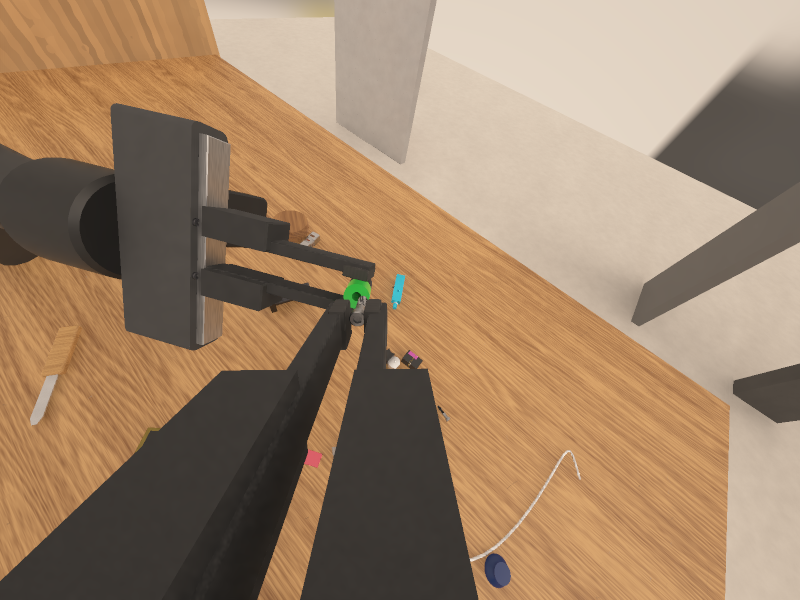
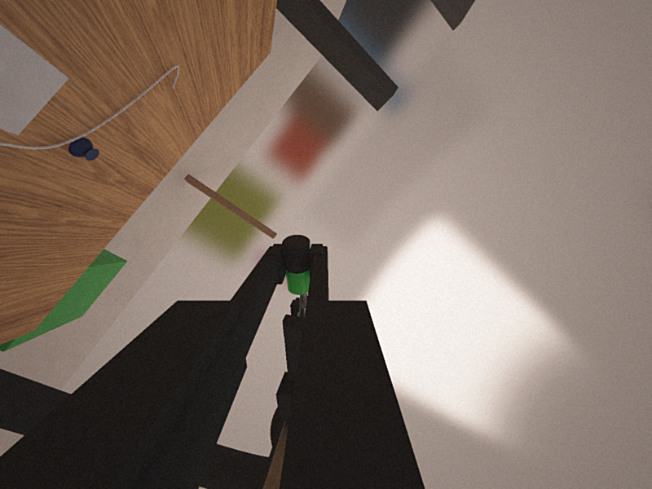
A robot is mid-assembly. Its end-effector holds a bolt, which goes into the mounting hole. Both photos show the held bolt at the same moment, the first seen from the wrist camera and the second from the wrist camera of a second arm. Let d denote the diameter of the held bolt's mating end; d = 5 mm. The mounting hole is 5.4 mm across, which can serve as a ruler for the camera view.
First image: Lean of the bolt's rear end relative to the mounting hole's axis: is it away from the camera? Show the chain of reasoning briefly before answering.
If it were straight, the bolt would be seen about 18° from end-on
It's seen about 22° from end-on
Its rear end leans 22 - 18 = 4° away from the camera, so its tip points towards the camera
Answer: Yes
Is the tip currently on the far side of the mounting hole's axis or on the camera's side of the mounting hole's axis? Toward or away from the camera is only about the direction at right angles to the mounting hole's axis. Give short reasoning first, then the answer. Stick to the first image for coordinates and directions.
The first image: tip at x=362, y=299, mounting hole at x=356, y=296
The second image: tip at x=303, y=292, mounting hole at x=299, y=286
Let g be the gap along the axis, d the offset away from the first image's camera, and s the offset to the right in the first image
s ≈ 3.9 mm
In the first image it looks 0.5 mm out along the axis: 0.3 g + 0.95 d - 0.04 s = 0.5
In the second image it looks 4.0 mm out along the axis: 0.75 g - 0.04 d - 0.66 s = 4.0
Solving: g = 8.7 mm, d = -2.0 mm
Answer: Camera's side
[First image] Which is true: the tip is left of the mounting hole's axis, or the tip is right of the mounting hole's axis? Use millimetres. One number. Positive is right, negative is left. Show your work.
Tip at x=362, y=299, mounting hole at x=356, y=296
Gap along the axis ≈ 8.6 mm
Pushed straight in, it lands at x=364, y=295
Its miss has a component of 6.9 px right
Scale that way ≈ 1.77 px/mm
Offset = 6.9 / 1.77 = 3.9 mm
Answer: 3.9
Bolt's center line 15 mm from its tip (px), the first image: x=359, y=311
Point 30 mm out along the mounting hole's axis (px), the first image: x=350, y=315
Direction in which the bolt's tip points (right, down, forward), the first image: [-0.03, -0.37, 0.93]
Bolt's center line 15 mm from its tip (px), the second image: x=303, y=308
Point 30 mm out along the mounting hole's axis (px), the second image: x=302, y=320
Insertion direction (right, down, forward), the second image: [0.00, -0.86, -0.51]
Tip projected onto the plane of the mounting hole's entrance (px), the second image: x=302, y=281
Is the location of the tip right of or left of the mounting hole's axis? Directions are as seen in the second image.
Right
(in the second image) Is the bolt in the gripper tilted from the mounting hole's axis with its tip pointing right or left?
Right
